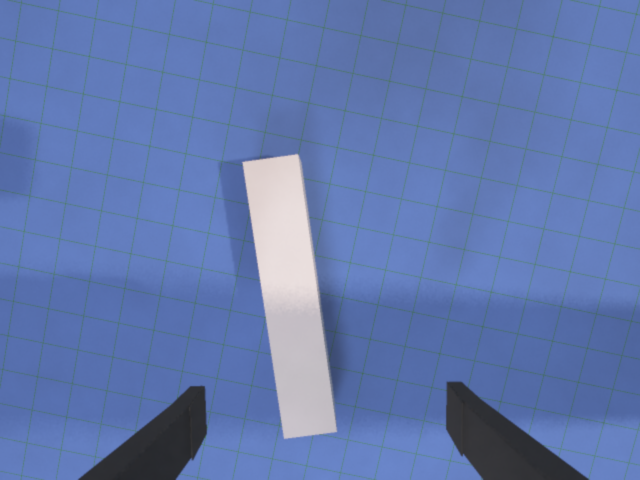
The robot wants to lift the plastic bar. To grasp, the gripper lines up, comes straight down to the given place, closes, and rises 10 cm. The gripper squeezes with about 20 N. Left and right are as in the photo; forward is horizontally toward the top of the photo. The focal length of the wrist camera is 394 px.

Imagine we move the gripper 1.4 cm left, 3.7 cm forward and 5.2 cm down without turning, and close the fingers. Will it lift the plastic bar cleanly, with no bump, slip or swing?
Yes.

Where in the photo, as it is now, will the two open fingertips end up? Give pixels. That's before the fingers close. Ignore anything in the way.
[206, 293] and [389, 290]

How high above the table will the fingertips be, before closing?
1.2 cm

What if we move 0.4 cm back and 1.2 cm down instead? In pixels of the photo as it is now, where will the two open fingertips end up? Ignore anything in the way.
[214, 404] and [437, 400]

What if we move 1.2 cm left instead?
[176, 409] and [416, 405]

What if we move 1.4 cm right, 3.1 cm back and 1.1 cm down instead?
[247, 464] and [469, 460]

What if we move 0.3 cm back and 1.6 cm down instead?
[216, 397] and [434, 393]
